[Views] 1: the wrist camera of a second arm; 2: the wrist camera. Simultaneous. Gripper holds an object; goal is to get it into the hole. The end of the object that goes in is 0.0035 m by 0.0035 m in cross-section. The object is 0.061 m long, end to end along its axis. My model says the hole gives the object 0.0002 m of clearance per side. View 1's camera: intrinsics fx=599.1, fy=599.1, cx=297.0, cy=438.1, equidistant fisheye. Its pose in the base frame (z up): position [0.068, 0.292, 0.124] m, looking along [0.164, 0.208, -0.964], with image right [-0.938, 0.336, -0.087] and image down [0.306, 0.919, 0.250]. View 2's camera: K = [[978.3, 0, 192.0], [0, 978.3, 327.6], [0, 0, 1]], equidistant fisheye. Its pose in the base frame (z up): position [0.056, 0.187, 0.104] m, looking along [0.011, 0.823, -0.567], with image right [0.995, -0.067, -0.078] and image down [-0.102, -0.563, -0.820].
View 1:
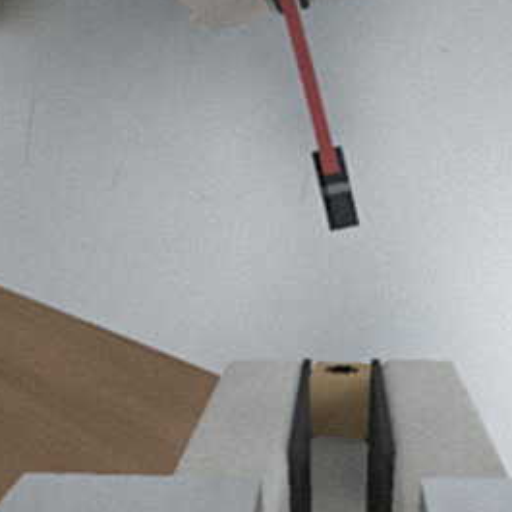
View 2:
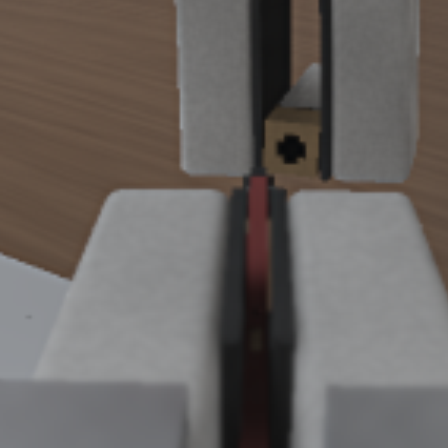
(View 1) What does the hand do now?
Swing the object's back end 12.2° right, pivoting on its leading end. Twist it 3.9° clockwise, as seen from its back end. Shift the object 1.3 mm to the far side. Then guide it straight in.
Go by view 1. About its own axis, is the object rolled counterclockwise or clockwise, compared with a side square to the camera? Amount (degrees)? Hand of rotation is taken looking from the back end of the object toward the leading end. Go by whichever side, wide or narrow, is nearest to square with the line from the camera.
Hard to tell from this view: somewhere between 26.0° clockwise and 4.0° counterclockwise. A closer look or another angle would help.
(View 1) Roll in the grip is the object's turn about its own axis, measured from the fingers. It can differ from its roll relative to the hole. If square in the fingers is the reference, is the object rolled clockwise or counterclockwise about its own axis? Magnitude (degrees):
Hard to tell from this view: probably between 5.0° clockwise and 24.0° counterclockwise. A closer look or another angle would help.
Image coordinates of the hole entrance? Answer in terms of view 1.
(341, 369)
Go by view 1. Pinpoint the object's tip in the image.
(345, 228)
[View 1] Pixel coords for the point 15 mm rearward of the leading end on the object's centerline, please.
(315, 103)
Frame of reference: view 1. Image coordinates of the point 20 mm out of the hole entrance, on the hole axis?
(341, 204)
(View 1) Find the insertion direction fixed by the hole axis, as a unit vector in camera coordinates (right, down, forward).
[0.02, 0.92, 0.38]
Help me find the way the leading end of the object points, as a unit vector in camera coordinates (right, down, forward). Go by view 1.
[0.23, 0.91, 0.34]
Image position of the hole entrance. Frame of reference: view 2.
(291, 149)
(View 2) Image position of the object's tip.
(259, 181)
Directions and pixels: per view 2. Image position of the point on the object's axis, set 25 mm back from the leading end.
(258, 274)
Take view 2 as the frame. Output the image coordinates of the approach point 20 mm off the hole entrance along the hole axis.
(257, 200)
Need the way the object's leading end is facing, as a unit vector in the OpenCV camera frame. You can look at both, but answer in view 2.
[0.07, -0.47, 0.88]
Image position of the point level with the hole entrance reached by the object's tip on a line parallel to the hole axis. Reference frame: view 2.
(287, 139)
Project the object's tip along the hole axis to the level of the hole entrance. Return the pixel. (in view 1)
(344, 372)
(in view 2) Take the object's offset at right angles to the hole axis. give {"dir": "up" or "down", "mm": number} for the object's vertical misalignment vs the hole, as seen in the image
{"dir": "up", "mm": 1.3}
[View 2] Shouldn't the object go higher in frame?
No
